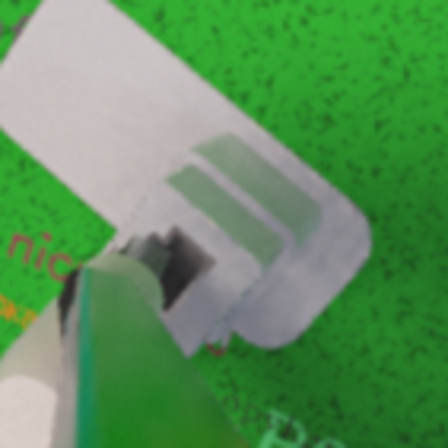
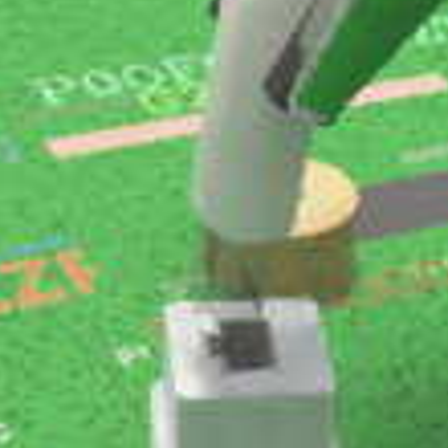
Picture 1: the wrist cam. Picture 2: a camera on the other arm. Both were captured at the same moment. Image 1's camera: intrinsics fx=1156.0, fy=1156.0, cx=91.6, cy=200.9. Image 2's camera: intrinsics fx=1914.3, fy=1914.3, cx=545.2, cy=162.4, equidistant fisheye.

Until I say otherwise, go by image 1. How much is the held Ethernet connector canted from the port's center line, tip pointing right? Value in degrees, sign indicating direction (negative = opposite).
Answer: -6

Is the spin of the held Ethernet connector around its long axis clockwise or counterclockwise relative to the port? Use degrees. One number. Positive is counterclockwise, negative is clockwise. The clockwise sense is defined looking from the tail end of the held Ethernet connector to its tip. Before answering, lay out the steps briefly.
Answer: Across its tip, its midline runs from x=116, y=260 to x=164, y=284
Matched to the port, that would run from x=119, y=255 to x=161, y=289
So it's rolled about 13° counterclockwise
=> 13

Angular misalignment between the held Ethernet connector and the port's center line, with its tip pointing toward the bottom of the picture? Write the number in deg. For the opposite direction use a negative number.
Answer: -3

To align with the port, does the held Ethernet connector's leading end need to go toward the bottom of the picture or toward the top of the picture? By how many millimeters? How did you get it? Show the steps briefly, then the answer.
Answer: Tip at x=140, y=272, port at x=171, y=273
Gap along the axis ≈ 7.4 mm
Pushed straight in, it lands at x=155, y=260
Its miss has a component of 11.2 px toward the top of the picture
Scale that way ≈ 5.71 px/mm
Offset = 11.2 / 5.71 = 2.0 mm
=> 2.0 mm down

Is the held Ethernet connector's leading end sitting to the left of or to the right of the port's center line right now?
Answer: left
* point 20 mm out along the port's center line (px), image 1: x=128, y=309
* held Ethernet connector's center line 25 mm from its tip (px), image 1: x=95, y=330
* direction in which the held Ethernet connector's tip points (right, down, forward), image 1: [0.29, -0.28, 0.92]
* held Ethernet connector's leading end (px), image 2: x=226, y=303
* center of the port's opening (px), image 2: x=248, y=344
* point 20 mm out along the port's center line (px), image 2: x=254, y=228
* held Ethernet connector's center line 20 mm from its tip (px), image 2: x=247, y=182
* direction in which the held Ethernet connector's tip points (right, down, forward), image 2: [-0.22, 0.87, 0.44]
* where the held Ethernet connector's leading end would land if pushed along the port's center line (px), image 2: x=225, y=345

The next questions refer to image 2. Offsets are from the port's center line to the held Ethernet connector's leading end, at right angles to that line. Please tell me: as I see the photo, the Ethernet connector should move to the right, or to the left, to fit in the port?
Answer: To the right

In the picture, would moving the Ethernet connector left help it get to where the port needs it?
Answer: No
